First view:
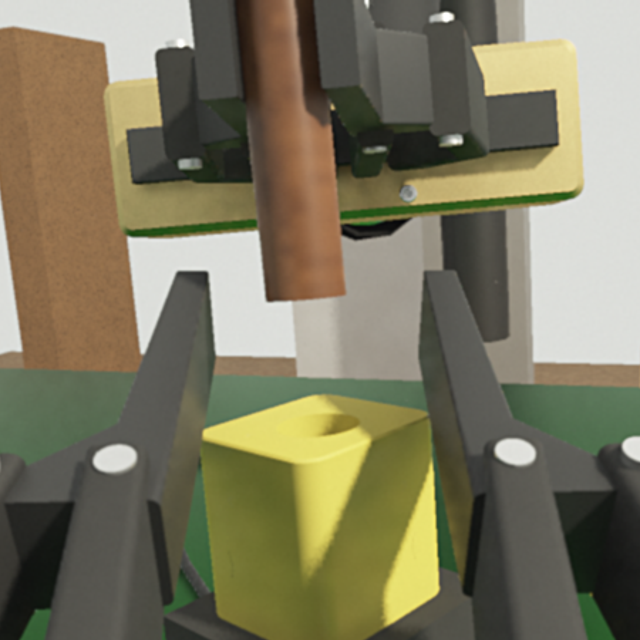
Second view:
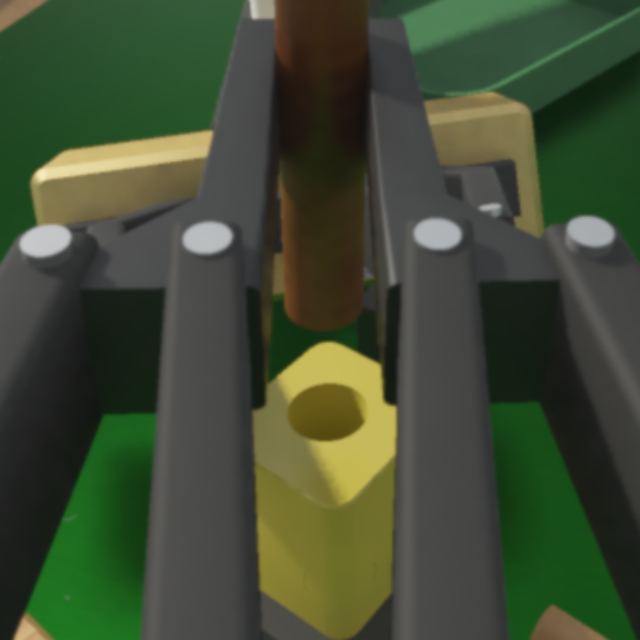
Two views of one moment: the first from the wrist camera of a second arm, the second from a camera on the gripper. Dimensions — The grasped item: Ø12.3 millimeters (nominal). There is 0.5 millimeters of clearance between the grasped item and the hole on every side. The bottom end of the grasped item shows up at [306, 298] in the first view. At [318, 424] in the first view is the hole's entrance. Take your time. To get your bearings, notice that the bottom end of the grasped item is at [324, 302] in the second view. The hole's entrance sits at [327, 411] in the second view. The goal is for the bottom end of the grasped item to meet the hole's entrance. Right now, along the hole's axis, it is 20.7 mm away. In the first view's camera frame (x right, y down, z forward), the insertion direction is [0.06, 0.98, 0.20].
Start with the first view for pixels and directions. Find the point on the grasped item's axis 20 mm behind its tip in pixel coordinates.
[293, 164]

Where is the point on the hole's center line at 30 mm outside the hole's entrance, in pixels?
[304, 235]

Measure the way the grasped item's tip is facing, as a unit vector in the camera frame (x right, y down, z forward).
[0.09, 0.99, 0.11]

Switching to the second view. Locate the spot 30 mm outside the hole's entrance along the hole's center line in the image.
[321, 263]

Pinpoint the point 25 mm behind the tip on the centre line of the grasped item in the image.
[323, 175]

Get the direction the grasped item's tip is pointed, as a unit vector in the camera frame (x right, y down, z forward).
[-0.03, 0.84, 0.54]

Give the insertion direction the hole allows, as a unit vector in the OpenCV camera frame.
[0.00, 0.88, 0.47]

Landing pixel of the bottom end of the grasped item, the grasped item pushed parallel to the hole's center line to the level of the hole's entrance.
[328, 401]

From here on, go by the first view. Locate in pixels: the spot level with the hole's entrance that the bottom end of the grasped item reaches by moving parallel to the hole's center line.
[316, 429]

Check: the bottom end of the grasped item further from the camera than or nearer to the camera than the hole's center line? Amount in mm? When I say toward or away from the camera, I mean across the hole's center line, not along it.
2.3 mm nearer

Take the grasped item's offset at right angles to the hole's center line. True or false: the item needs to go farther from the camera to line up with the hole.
True

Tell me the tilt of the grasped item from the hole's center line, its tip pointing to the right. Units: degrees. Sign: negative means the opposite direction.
1

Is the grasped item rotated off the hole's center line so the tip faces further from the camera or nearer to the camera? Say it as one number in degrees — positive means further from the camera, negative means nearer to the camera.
-5

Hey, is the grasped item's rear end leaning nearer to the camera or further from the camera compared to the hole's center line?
further

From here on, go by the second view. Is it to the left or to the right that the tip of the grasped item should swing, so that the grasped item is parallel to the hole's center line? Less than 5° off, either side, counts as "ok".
ok

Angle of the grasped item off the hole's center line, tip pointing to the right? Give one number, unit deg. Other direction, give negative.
-2

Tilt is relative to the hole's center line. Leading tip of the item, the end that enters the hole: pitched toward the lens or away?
Away
